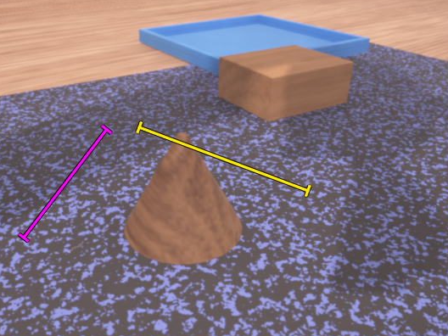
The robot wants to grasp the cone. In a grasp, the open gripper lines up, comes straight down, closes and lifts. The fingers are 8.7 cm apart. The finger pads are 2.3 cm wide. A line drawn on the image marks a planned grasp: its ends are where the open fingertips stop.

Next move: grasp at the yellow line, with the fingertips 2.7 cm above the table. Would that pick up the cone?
No.
